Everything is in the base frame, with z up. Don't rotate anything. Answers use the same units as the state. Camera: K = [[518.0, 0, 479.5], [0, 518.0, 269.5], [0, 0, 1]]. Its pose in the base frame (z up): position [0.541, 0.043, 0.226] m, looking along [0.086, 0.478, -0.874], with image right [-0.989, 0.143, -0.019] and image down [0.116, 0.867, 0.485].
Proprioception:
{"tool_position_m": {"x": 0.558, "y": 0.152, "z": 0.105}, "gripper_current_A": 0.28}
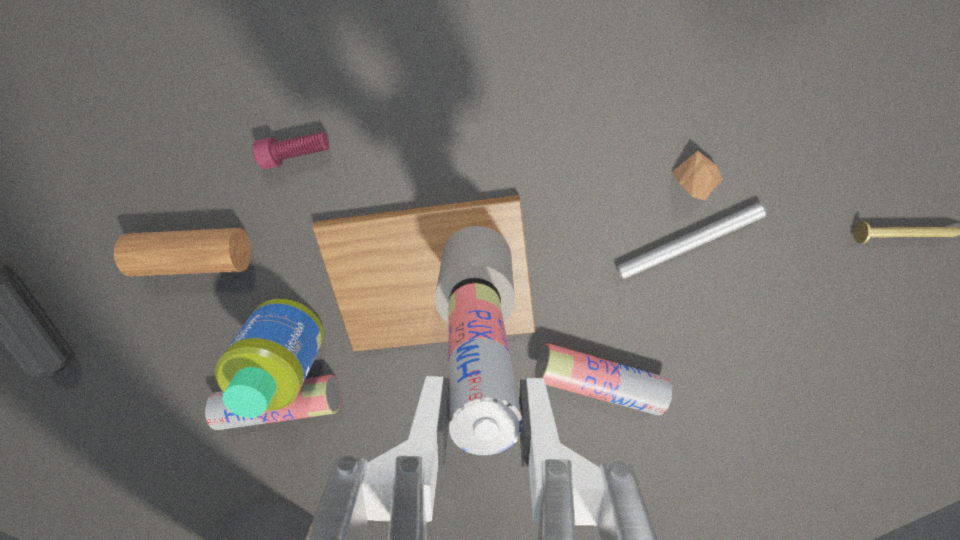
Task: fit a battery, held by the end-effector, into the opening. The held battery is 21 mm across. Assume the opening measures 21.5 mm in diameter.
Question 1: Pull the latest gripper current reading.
0.28 A
